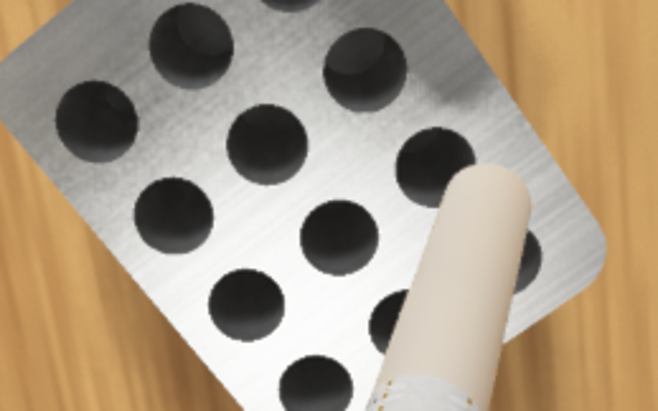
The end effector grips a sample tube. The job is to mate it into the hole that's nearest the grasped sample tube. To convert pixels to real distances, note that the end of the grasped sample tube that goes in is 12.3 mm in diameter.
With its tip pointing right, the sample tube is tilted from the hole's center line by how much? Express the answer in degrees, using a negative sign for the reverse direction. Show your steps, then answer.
Tip at (488, 201)
50 mm back along its center line: (430, 398)
If it were straight, that would be at (566, 317)
The difference has a component of 125.4 px left
At about 9.63 px/mm, that's 125.4 / 9.63 = 13.0 mm
Its rear end leans asin(13.0 / 50) = 15° that way, so its tip points right
Answer: 15
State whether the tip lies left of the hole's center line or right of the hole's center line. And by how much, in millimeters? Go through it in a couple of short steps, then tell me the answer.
Tip at (488, 201), hole at (435, 168)
Gap along the axis ≈ 34.9 mm
Pushed straight in, it lands at (455, 153)
Its miss has a component of 19.0 px right
Scale that way ≈ 5.87 px/mm
Offset = 19.0 / 5.87 = 3.2 mm
Answer: 3.2 mm right
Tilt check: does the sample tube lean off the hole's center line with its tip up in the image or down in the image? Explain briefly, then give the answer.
Tip at (488, 201)
50 mm back along its center line: (430, 398)
If it were straight, that would be at (566, 317)
The difference has a component of 91.1 px down in the image
At about 8.98 px/mm, that's 91.1 / 8.98 = 10.1 mm
Its rear end leans asin(10.1 / 50) = 12° that way, so its tip points up in the image
Answer: up
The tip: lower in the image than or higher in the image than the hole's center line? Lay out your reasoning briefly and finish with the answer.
Tip at (488, 201), hole at (435, 168)
Gap along the axis ≈ 34.9 mm
Pushed straight in, it lands at (455, 153)
Its miss has a component of 14.9 px up in the image
Scale that way ≈ 5.82 px/mm
Offset = 14.9 / 5.82 = 2.6 mm
Answer: higher
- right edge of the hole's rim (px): (476, 168)
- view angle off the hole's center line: 14°
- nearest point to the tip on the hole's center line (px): (464, 218)
